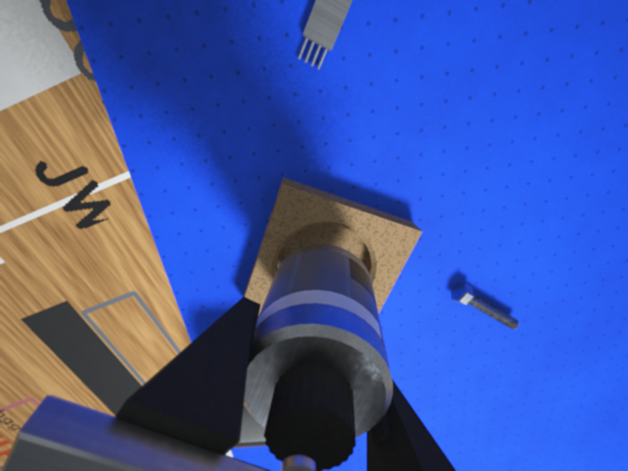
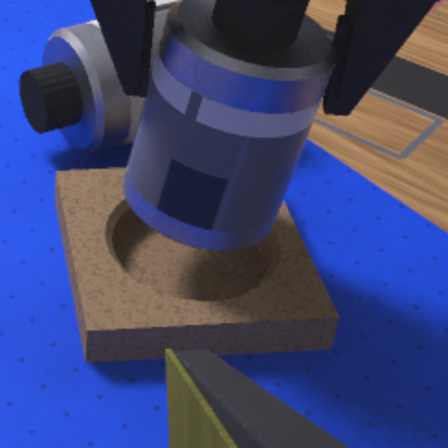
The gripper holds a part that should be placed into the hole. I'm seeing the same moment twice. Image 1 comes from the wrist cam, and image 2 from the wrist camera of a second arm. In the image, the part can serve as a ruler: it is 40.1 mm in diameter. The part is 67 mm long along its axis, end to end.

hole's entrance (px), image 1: (324, 271)
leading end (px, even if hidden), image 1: (322, 287)
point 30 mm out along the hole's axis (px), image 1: (333, 313)
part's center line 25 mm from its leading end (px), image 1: (319, 324)
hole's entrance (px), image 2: (191, 238)
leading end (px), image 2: (196, 204)
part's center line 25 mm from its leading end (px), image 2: (220, 128)
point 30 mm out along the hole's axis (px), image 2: (203, 149)
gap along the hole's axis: 9.6 mm
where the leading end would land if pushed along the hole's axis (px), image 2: (192, 231)
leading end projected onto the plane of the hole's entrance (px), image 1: (320, 275)

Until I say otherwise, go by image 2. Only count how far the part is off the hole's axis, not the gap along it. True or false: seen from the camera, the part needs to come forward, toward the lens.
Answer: True

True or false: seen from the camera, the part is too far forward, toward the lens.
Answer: False

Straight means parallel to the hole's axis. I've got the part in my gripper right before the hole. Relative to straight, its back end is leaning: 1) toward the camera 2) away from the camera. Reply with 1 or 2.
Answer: 2

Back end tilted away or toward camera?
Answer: away

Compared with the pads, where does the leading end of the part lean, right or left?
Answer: left

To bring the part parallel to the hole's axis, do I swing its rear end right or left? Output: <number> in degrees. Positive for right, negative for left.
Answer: -8

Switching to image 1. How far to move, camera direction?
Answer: 1.9 mm toward the camera.

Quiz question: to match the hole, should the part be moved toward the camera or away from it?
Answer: Toward it

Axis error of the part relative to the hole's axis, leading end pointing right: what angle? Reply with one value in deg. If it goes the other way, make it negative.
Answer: +7

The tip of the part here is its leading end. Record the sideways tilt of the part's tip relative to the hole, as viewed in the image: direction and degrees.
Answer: Right, 7°
